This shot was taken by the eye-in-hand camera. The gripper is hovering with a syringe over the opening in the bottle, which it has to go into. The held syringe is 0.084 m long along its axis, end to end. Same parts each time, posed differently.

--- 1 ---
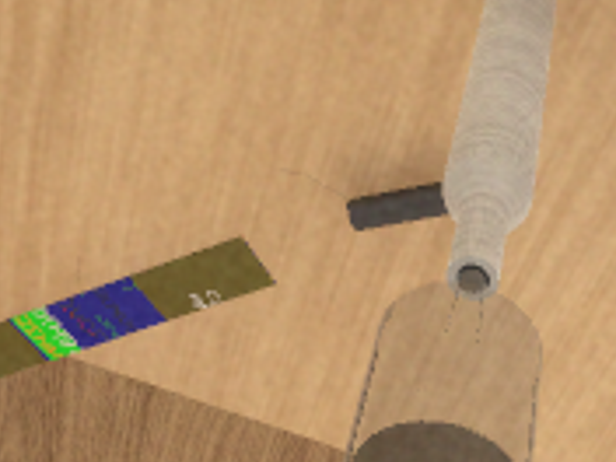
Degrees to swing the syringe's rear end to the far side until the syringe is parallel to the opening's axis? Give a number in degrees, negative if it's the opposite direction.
0.0
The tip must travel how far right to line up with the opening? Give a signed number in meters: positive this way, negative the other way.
0.000
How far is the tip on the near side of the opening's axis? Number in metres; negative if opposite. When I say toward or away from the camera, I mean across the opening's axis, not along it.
0.000
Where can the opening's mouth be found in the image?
(472, 278)
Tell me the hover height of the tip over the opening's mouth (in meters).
0.000 m

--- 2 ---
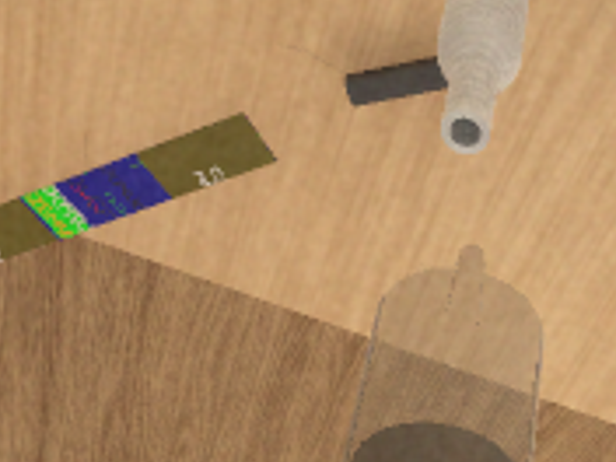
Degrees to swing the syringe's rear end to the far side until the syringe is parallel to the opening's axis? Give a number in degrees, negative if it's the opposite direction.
-0.4
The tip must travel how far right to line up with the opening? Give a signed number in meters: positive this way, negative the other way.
-0.004
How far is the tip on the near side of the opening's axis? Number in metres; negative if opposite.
-0.001
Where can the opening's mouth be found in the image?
(465, 132)
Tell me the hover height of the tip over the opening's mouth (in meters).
0.026 m

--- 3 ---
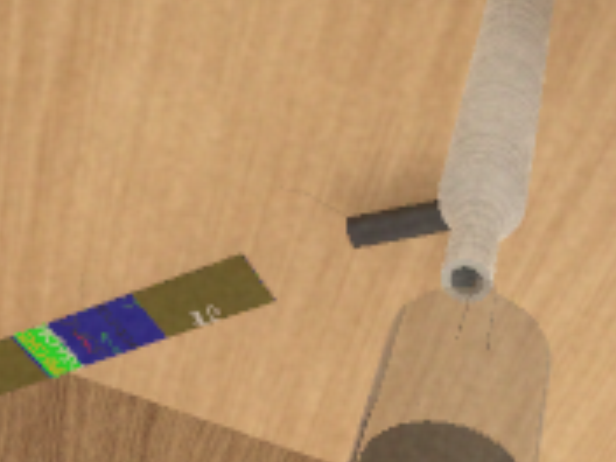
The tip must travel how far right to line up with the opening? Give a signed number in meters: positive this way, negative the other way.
-0.003
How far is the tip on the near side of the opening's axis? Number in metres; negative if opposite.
0.001
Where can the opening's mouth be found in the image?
(466, 281)
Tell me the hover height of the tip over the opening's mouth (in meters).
0.003 m
